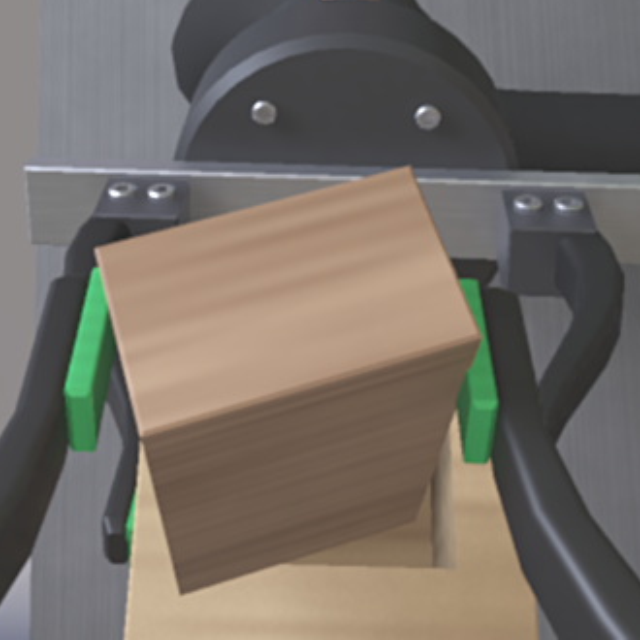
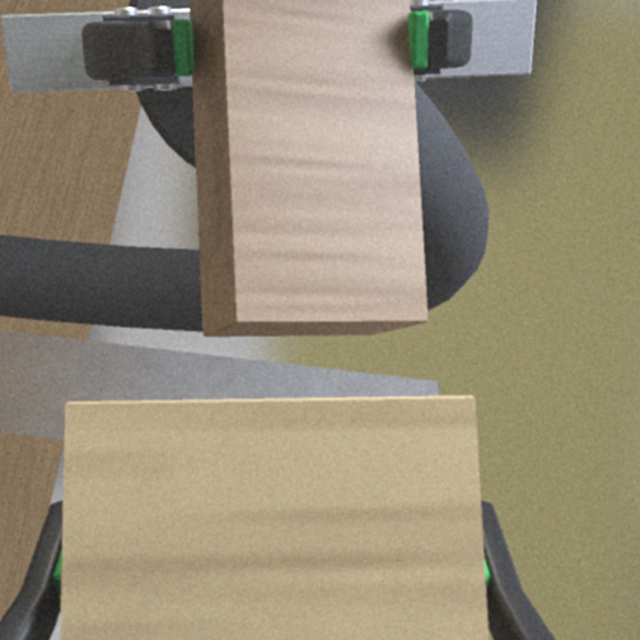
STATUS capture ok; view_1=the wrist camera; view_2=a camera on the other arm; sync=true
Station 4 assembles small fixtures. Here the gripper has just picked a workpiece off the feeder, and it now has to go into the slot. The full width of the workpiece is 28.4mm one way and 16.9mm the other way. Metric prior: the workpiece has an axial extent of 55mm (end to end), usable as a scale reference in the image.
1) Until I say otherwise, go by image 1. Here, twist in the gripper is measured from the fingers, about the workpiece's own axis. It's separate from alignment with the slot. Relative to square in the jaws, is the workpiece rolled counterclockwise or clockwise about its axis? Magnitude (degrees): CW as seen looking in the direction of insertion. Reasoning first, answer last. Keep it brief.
Across its tip, its midline runs from (162, 523) to (390, 453)
Square in the fingers, that would run from (159, 484) to (397, 492)
So it's rolled about 19° counterclockwise
Answer: counterclockwise, 19°
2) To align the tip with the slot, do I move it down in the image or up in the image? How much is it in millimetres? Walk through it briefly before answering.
Tip at (278, 488), slot at (331, 485)
Gap along the axis ≈ 11.8 mm
Pushed straight in, it lands at (280, 506)
Its miss has a component of 21.2 px down in the image
Scale that way ≈ 8.11 px/mm
Offset = 21.2 / 8.11 = 2.6 mm
Answer: up, 2.6 mm
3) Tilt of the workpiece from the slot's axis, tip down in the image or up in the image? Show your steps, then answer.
Tip at (278, 488)
50 mm back along its center line: (284, 317)
If it were straight, that would be at (264, 368)
The difference has a component of 52.2 px up in the image
At about 11.46 px/mm, that's 52.2 / 11.46 = 4.6 mm
Its tail end leans asin(4.6 / 50) = 5° that way, so its tip points down in the image
Answer: down
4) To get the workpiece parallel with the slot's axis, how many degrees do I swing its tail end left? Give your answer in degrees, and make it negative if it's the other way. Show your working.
Tip at (278, 488)
50 mm back along its center line: (284, 317)
If it were straight, that would be at (264, 368)
The difference has a component of 19.1 px right
At about 11.74 px/mm, that's 19.1 / 11.74 = 1.6 mm
Its tail end leans asin(1.6 / 50) = 2° that way, so its tip points left
Answer: 2
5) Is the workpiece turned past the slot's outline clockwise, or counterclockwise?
counterclockwise
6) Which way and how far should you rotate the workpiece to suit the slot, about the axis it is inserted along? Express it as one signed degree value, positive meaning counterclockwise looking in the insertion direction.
-19°
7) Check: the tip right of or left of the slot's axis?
left
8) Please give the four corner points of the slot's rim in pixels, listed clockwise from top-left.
(215, 407), (450, 412), (455, 569), (207, 562)
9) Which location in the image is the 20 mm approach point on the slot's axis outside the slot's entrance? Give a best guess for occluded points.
(334, 450)
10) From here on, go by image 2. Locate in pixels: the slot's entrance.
(270, 409)
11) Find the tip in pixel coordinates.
(312, 330)
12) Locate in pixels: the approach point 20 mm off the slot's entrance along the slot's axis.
(267, 270)
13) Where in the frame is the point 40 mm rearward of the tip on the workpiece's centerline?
(299, 61)
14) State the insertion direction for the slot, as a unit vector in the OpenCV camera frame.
[0.02, 0.99, -0.15]
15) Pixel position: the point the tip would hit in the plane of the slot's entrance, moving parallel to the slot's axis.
(314, 410)
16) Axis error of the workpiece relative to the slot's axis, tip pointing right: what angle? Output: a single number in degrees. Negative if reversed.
1
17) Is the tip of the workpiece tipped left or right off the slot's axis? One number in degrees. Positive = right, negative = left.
1
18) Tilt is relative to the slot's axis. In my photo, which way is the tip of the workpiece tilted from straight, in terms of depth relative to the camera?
Away from the camera
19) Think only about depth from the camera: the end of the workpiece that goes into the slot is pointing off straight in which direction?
Away from the camera
